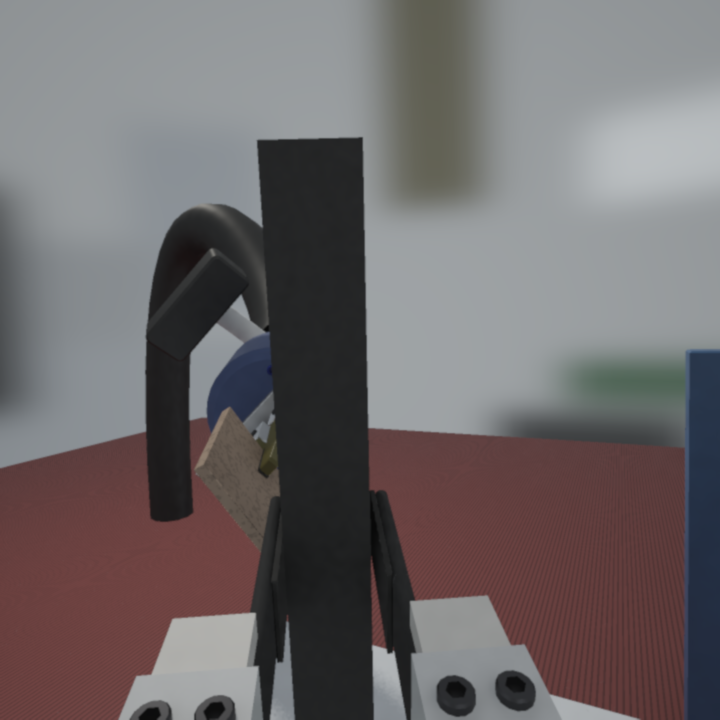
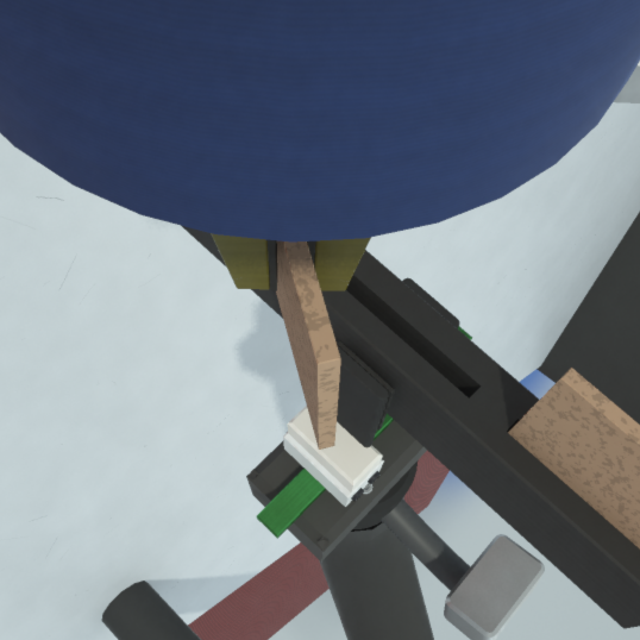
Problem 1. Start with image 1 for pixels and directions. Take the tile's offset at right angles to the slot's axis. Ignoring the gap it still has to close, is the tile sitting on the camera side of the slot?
No
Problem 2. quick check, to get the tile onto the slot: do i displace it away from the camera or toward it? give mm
toward the camera, 16.9 mm
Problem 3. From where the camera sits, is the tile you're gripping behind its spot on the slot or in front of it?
Behind
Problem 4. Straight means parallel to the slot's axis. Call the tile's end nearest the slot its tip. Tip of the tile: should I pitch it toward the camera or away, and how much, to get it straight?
Away, 2°
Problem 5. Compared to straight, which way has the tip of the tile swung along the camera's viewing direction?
Toward the camera
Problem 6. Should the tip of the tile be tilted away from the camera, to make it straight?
Yes
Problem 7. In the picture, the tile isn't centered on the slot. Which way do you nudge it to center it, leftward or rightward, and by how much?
Rightward, 22.1 mm
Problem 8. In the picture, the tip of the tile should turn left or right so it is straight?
left
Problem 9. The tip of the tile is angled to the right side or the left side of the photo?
It is angled to the right side.
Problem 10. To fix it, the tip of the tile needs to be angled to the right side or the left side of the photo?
It needs to be angled to the left side.
